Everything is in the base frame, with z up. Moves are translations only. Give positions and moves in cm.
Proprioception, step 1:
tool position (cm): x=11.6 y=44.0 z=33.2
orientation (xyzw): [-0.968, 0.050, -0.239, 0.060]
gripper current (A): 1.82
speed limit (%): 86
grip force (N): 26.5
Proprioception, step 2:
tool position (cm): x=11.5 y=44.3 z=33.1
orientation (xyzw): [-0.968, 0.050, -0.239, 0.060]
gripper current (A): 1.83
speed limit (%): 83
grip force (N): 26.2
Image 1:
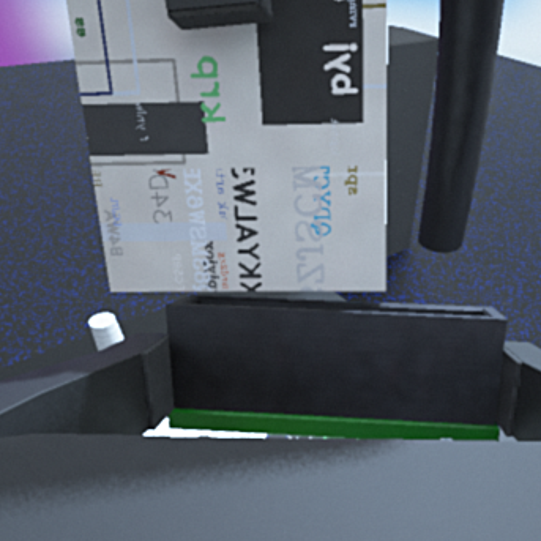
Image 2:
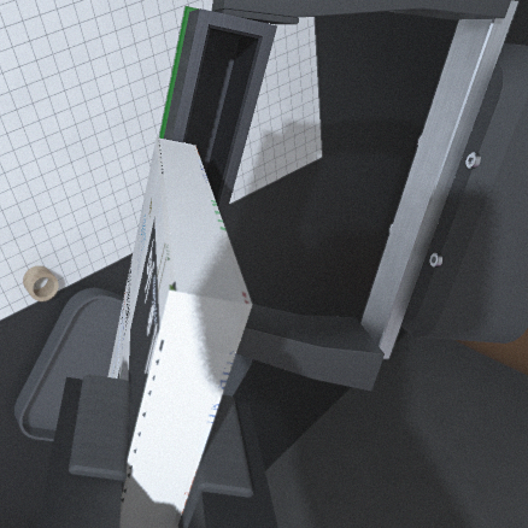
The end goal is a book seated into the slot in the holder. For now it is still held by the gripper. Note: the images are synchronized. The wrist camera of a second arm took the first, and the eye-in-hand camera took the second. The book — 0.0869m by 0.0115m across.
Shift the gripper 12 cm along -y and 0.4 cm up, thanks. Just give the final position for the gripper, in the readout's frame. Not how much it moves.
x=11.5 y=32.3 z=33.5
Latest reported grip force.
26.2 N
